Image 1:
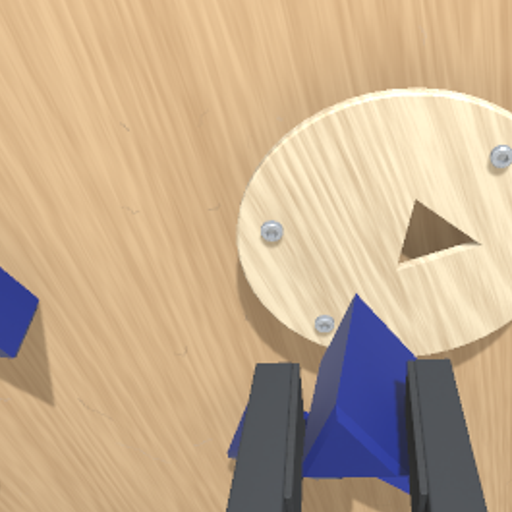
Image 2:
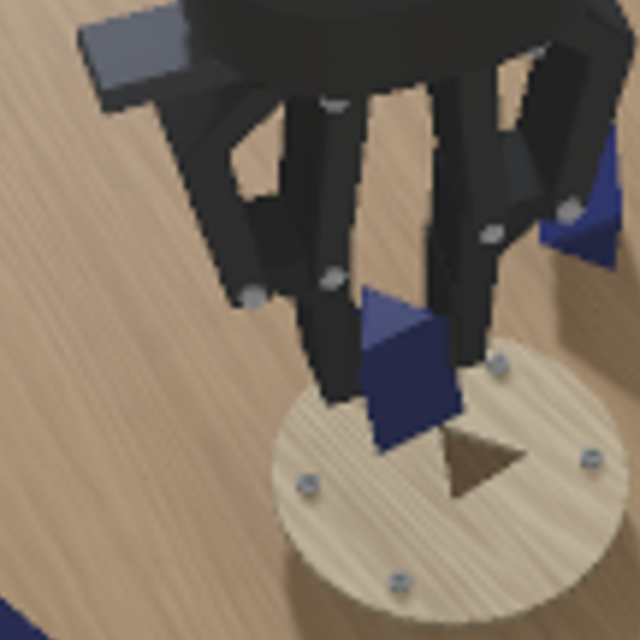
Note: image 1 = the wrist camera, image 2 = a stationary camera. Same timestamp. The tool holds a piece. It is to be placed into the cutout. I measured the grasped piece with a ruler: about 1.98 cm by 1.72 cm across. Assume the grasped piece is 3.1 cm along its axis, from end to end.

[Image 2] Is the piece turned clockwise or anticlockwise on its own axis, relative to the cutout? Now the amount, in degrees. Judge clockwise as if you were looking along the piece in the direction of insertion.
clockwise, 11°

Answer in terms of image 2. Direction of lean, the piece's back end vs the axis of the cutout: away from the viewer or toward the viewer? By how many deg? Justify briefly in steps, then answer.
Tip at x=409, y=420
30 mm back along its center line: x=387, y=321
If it were straight, that would be at x=414, y=324
The difference has a component of 3.4 px away from the viewer
At about 4.14 px/mm, that's 3.4 / 4.14 = 0.8 mm
Its back end leans asin(0.8 / 30) = 2° that way, so its tip points toward the viewer
Answer: away, 2°

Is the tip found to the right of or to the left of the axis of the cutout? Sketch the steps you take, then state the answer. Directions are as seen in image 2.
Tip at x=409, y=420, cutout at x=473, y=459
Gap along the axis ≈ 24.9 mm
Pushed straight in, it lands at x=406, y=492
Its miss has a component of 64.8 px to the left
Scale that way ≈ 4.78 px/mm
Offset = 64.8 / 4.78 = 13.6 mm
Answer: left

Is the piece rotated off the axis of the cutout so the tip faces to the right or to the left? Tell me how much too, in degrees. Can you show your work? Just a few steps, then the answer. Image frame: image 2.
Tip at x=409, y=420
30 mm back along its center line: x=387, y=321
If it were straight, that would be at x=414, y=324
The difference has a component of 27.5 px to the left
At about 5.21 px/mm, that's 27.5 / 5.21 = 5.3 mm
Its back end leans asin(5.3 / 30) = 10° that way, so its tip points to the right
Answer: right, 10°

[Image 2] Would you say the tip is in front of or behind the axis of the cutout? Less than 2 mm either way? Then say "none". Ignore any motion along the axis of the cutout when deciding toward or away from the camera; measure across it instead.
in front

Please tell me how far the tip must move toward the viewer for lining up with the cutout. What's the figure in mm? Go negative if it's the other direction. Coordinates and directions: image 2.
-9.6
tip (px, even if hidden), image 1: x=364, y=334
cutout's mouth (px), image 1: x=431, y=239
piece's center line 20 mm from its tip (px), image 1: x=353, y=409
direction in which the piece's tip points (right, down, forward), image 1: [0.10, -0.56, 0.82]
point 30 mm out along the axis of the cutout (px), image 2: x=481, y=370
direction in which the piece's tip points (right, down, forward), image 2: [0.18, 0.49, 0.85]
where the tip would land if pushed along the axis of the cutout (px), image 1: x=358, y=254

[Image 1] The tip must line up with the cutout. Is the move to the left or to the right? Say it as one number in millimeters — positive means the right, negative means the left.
16.5

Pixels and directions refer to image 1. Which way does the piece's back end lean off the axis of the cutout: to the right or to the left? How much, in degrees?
left, 8°

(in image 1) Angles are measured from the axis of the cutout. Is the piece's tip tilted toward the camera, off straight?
No.
